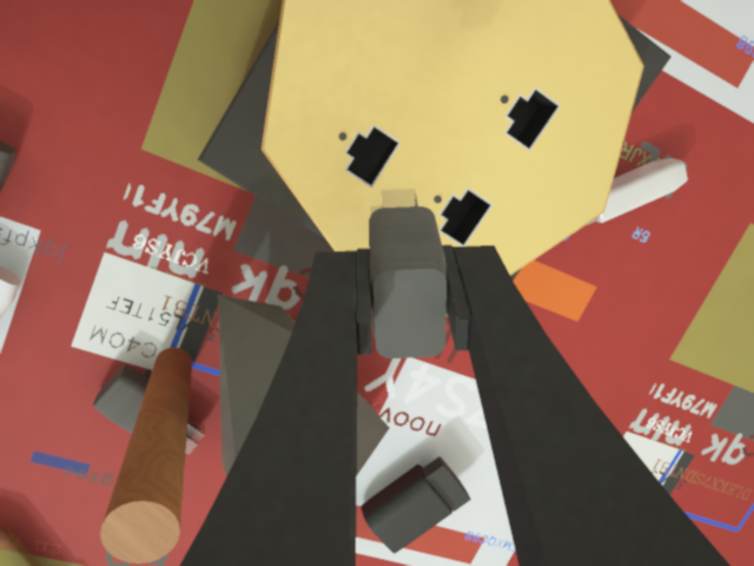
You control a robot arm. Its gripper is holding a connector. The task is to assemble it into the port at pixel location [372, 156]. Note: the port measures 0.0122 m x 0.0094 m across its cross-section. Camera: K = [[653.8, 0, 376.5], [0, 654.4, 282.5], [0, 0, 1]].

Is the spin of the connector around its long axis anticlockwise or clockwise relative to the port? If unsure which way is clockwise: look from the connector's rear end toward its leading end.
Anticlockwise
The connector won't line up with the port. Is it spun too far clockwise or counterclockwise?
It's spun 36° too far counterclockwise.
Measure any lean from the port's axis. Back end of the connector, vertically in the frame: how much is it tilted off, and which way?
14°, down
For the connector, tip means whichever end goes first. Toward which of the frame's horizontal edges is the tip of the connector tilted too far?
Toward the top edge
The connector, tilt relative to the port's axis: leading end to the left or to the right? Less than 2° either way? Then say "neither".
Right
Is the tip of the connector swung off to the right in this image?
Yes.
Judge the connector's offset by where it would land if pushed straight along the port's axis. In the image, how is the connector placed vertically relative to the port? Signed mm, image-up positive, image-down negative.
-9.6 mm
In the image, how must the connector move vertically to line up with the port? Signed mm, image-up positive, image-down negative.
+9.6 mm
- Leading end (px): (398, 216)
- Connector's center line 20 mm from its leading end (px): (404, 262)
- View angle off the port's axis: 6°
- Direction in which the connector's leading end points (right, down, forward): [-0.02, -0.49, 0.87]
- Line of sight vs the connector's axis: 24°
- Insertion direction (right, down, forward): [-0.08, -0.25, 0.96]
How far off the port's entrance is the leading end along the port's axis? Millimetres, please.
Can't tell exactly when looking along the axis: probably 18 to 35 mm. A look from the side would help.
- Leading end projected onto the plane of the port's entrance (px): (383, 196)
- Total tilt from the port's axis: 15°
